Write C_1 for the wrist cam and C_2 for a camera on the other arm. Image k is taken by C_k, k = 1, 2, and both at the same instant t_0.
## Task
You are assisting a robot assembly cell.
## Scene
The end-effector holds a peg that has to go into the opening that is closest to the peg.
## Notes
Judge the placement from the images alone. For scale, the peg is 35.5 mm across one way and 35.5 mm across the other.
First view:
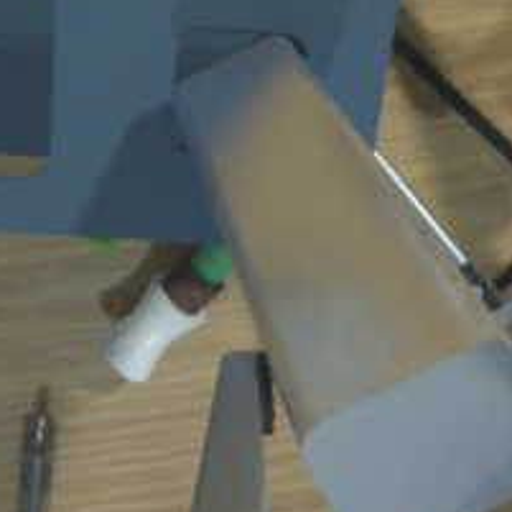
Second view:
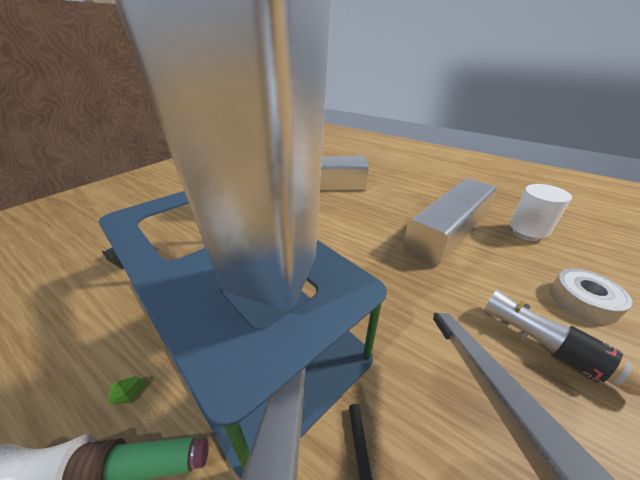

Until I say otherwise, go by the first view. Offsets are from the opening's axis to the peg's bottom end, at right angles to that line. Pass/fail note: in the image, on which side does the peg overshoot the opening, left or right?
Right

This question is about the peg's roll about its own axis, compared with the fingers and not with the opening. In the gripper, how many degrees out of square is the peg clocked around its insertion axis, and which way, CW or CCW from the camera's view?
24° CCW

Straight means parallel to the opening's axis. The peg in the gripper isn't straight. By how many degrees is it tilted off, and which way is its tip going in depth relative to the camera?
8°, tip toward the camera

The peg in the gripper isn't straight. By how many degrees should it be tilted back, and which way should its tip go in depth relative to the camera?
8°, tip away from the camera

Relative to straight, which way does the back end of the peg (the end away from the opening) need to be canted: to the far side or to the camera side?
Camera side

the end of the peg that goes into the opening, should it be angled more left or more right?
right

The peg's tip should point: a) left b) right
b

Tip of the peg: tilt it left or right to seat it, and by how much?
Right by 7°

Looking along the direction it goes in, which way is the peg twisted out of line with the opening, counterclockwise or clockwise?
It's twisted 30° counterclockwise out of line.

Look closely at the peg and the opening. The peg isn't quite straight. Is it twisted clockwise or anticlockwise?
anticlockwise
